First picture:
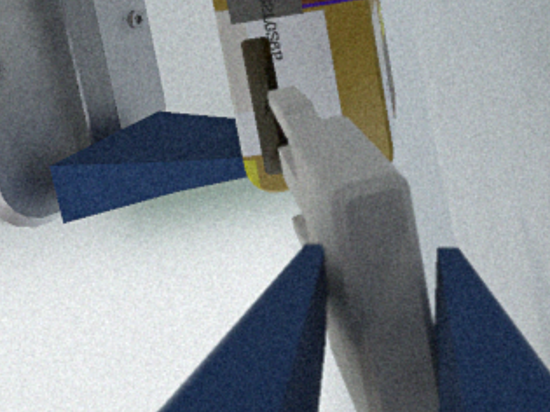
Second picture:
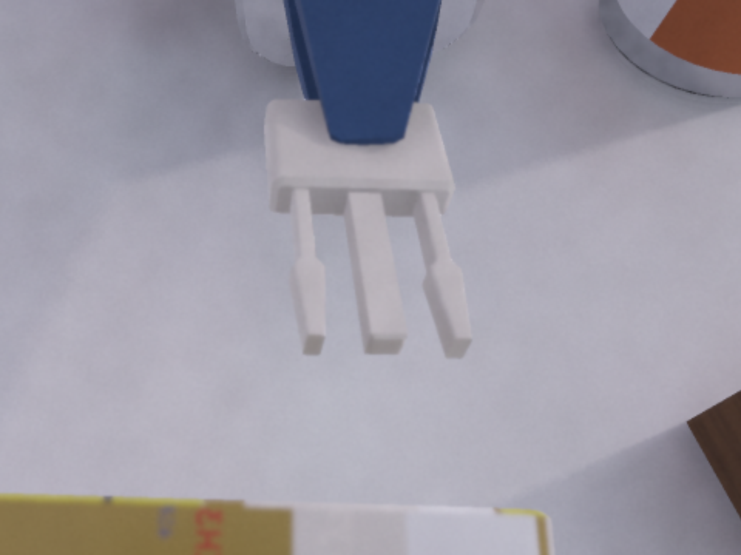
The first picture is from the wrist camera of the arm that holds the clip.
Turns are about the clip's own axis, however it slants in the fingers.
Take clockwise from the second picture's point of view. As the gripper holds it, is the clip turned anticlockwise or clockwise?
Clockwise
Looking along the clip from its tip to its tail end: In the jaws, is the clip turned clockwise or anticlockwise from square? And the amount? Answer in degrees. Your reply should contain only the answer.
Clockwise, 11°
